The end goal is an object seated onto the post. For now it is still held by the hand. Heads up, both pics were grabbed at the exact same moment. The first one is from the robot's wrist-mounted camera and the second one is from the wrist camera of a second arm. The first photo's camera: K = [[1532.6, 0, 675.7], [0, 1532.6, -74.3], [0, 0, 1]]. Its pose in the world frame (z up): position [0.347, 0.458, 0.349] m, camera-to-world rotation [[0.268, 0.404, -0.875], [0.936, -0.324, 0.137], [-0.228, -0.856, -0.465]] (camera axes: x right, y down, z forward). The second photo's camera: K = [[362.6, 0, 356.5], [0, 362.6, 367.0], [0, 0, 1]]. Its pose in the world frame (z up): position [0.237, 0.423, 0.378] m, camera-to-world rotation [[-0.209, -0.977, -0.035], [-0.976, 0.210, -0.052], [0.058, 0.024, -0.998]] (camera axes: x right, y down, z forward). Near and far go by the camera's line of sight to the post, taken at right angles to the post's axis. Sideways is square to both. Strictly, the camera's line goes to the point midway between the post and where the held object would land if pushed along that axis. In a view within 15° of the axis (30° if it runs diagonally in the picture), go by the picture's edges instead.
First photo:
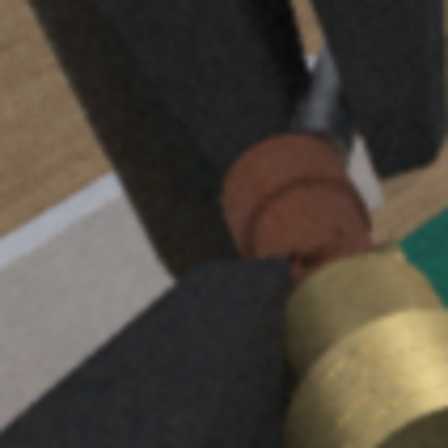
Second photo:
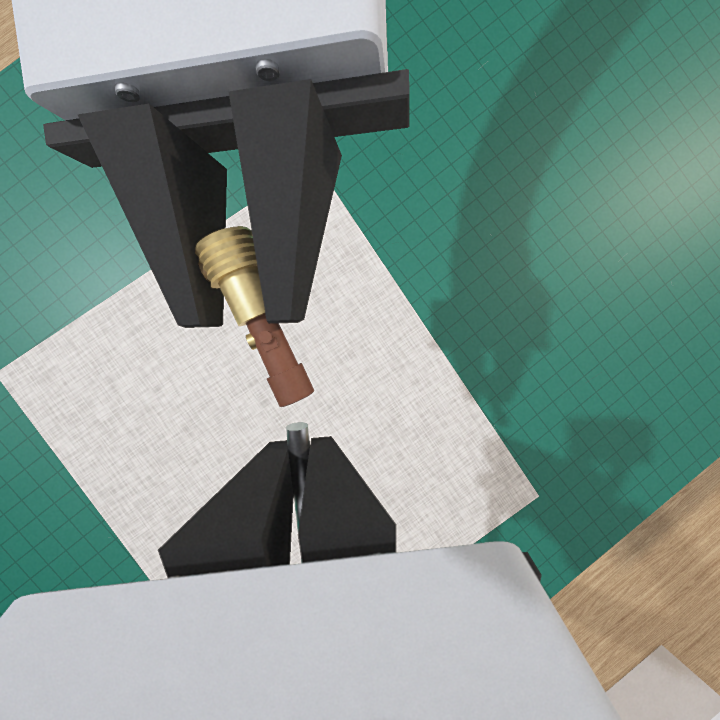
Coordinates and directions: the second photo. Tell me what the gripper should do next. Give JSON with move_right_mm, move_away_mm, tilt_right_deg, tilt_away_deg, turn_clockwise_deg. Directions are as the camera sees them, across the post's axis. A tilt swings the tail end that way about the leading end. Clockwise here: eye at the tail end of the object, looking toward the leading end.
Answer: {"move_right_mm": -1.0, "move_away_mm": 1.5, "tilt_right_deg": 18, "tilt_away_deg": -9, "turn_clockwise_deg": 0}
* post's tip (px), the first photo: (314, 160)
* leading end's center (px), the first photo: (284, 190)
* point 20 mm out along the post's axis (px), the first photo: (282, 261)
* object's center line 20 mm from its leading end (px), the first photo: (340, 297)
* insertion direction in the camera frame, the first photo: [-0.09, -0.27, 0.96]
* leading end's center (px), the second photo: (297, 399)
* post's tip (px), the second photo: (297, 426)
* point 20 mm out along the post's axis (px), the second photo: (289, 359)
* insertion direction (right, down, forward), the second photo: [0.06, 0.97, 0.22]
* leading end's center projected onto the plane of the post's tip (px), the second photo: (300, 427)
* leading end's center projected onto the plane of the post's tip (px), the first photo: (298, 150)
